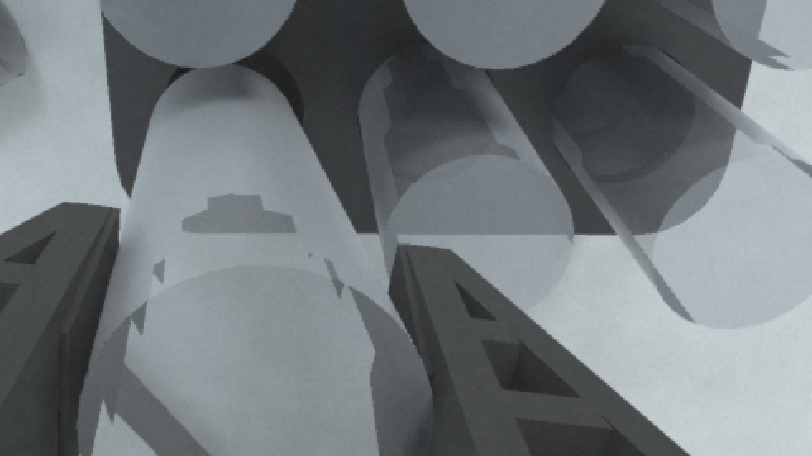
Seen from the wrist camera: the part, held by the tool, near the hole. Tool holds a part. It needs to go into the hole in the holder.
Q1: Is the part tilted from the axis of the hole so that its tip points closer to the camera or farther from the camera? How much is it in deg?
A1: Farther, 8°

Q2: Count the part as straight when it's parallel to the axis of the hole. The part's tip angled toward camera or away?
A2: away

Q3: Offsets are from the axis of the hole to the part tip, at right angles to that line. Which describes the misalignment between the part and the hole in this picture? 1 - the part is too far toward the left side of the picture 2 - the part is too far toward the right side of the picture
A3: 1

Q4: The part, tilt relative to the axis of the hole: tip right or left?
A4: Left
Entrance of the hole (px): (233,115)
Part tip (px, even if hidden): (223,139)
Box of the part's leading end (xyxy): [156, 71, 290, 204]
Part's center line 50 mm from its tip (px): (232,216)
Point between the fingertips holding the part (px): (251,297)
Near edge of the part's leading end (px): (236,72)
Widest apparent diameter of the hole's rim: 143 px
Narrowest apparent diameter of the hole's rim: 136 px
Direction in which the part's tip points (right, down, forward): [-0.10, -0.39, 0.92]
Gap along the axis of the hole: 17 mm
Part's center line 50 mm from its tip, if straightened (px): (198,261)
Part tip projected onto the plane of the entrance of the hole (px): (229,111)
